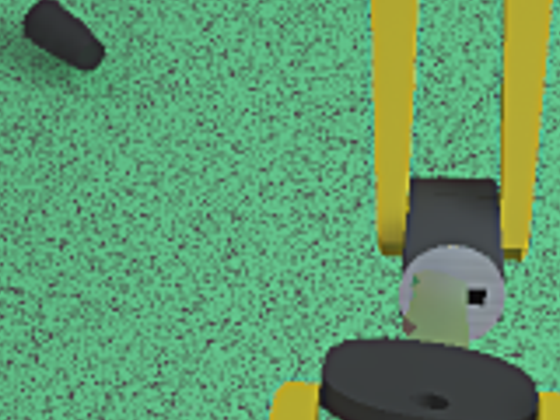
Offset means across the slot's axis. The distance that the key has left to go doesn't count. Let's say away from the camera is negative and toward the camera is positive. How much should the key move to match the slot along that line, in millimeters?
-4.0 mm
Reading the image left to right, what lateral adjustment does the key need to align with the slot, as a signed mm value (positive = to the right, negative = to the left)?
+2.5 mm
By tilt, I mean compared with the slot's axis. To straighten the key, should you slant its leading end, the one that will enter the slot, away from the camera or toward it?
toward
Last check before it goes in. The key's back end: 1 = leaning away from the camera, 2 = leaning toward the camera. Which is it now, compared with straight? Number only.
2
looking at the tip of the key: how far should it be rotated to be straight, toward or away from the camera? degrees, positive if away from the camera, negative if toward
-5.3°
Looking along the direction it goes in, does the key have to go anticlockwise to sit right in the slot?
Yes
